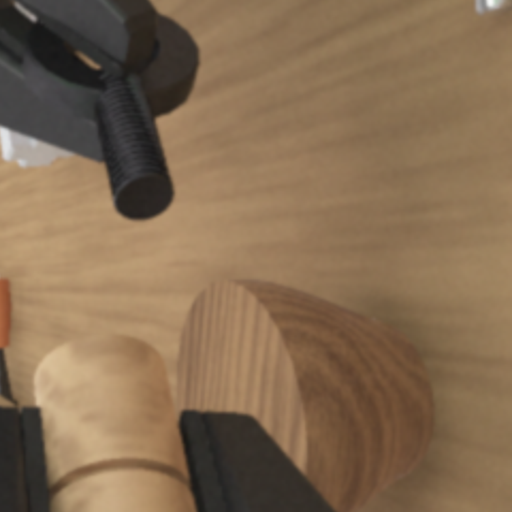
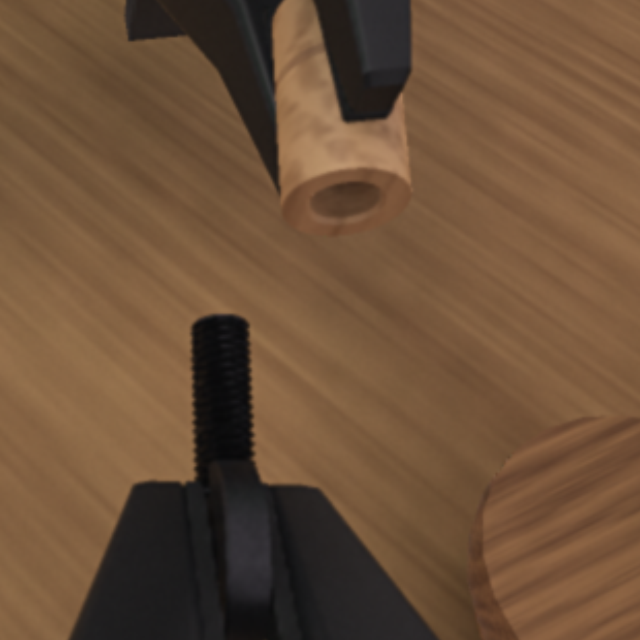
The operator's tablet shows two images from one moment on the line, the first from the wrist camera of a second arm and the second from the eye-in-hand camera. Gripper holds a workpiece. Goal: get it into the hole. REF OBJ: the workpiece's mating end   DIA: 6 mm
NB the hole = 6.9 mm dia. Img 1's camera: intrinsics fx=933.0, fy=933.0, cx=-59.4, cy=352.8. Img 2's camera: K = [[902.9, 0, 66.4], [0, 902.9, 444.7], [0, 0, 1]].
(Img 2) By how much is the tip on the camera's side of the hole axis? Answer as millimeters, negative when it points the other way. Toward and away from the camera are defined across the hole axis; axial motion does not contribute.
-0.6

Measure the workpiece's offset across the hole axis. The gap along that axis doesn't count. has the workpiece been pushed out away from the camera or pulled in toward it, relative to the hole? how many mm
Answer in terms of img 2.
pushed out away from the camera, 0.6 mm

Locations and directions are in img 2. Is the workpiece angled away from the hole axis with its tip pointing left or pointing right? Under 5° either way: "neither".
neither
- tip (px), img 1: [144, 199]
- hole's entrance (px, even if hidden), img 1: [99, 377]
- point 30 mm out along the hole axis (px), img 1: [70, 180]
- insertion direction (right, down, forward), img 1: [0.00, 0.76, -0.65]
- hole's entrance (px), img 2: [345, 204]
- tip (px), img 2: [219, 325]
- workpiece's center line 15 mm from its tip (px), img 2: [224, 467]
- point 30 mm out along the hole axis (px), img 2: [366, 493]
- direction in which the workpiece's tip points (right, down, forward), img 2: [0.02, -0.95, 0.30]
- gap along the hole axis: 11.9 mm
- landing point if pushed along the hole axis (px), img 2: [217, 220]
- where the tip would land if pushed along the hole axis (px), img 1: [164, 288]
